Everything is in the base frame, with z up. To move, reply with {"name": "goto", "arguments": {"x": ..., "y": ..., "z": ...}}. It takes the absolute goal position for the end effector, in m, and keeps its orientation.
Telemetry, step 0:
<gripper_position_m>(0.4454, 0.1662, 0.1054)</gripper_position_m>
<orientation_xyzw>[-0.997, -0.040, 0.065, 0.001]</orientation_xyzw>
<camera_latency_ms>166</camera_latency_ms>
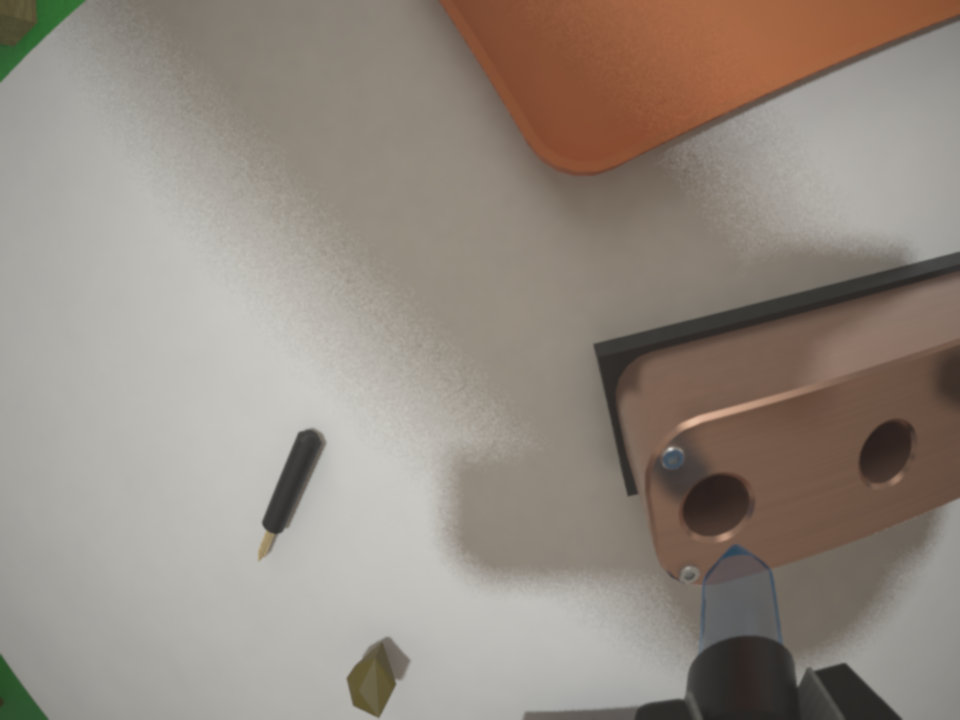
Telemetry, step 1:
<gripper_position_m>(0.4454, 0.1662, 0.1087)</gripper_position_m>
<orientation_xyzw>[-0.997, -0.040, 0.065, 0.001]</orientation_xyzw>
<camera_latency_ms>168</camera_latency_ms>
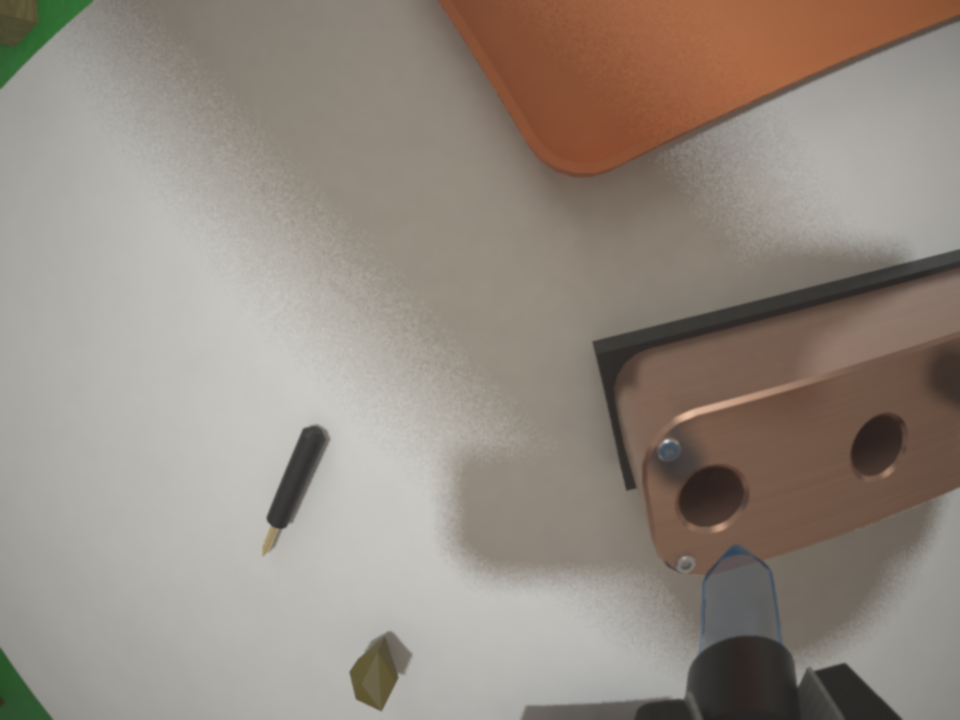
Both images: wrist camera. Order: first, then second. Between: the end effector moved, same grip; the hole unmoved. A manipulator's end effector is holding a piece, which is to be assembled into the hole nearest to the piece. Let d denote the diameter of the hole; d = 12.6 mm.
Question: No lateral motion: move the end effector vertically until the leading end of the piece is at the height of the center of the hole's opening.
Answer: {"name": "goto", "arguments": {"x": 0.4454, "y": 0.1662, "z": 0.0965}}

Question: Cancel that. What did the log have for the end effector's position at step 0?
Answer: (0.4454, 0.1662, 0.1054)
